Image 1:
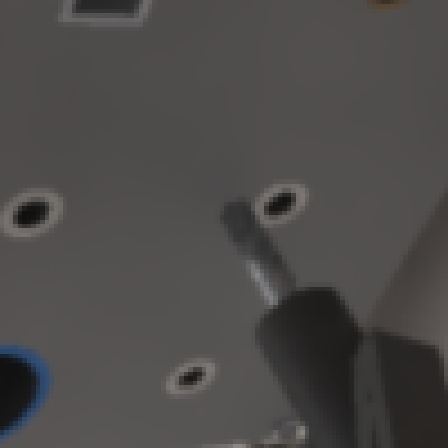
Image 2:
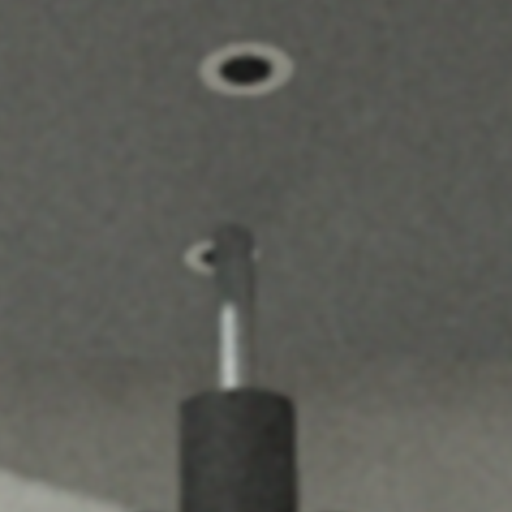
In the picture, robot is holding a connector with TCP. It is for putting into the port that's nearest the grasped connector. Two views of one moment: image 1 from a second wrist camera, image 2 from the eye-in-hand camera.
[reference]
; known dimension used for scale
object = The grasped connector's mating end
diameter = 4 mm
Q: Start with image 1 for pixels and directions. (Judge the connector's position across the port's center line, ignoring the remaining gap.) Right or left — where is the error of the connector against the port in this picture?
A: Left

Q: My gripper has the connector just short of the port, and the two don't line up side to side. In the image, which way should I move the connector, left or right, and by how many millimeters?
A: Right, 5.1 mm

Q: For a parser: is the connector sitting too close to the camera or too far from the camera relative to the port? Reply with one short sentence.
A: It is too close to the camera.
